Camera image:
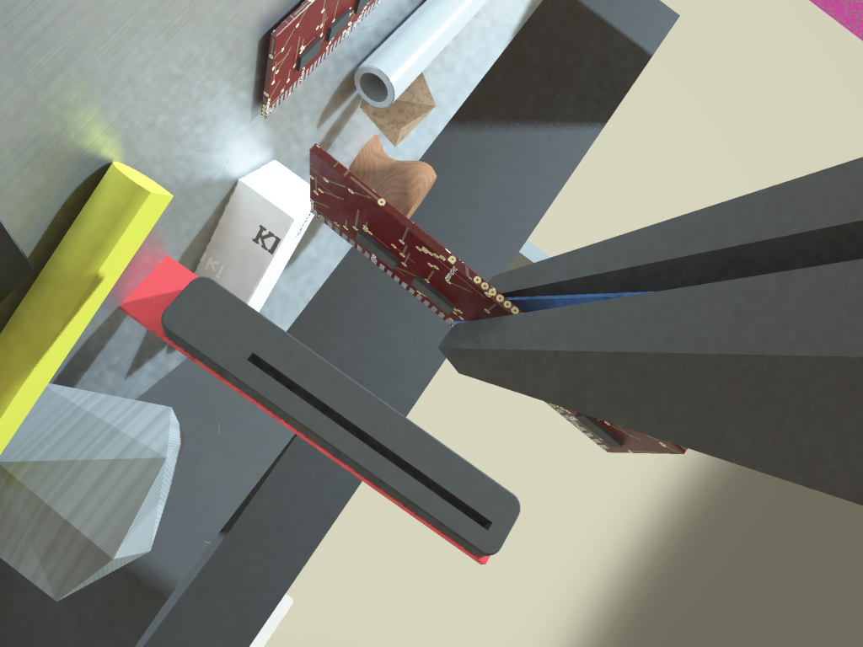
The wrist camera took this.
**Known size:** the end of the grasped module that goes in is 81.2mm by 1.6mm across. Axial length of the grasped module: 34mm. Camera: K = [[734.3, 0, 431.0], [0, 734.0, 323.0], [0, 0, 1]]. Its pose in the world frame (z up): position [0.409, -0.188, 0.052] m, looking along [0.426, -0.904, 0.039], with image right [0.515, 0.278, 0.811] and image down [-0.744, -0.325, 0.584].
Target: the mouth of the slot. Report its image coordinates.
[371, 442]
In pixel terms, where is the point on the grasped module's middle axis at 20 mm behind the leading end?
[482, 313]
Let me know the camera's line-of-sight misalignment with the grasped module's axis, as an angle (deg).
14
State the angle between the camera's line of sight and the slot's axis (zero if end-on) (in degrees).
16
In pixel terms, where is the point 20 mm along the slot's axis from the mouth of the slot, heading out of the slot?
[387, 427]
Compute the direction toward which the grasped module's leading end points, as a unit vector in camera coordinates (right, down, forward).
[-0.16, 0.16, 0.97]
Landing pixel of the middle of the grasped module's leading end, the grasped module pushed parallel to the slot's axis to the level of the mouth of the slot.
[395, 396]
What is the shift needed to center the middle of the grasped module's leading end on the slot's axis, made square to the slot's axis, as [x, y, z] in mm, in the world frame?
[-15.0, 0.0, 1.5]
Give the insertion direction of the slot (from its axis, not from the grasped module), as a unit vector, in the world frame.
[0.00, -1.00, 0.00]
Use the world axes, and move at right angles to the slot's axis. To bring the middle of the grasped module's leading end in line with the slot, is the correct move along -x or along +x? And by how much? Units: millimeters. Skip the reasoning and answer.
15.0 mm -x
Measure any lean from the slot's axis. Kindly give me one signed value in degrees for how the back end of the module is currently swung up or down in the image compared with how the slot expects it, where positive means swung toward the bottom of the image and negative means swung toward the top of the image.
+10°
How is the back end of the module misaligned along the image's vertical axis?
Tilted down
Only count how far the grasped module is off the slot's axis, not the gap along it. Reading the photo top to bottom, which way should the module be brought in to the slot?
Toward the bottom
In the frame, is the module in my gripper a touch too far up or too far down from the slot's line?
up
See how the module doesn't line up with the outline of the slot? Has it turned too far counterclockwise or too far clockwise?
clockwise
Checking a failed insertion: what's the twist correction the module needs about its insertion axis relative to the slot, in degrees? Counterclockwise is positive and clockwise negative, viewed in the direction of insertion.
3°
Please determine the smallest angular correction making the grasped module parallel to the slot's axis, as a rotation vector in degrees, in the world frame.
[0, 0, -12]
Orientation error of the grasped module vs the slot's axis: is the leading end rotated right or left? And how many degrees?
7 degrees right
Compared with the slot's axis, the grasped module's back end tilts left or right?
left
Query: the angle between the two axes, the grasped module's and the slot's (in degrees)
12
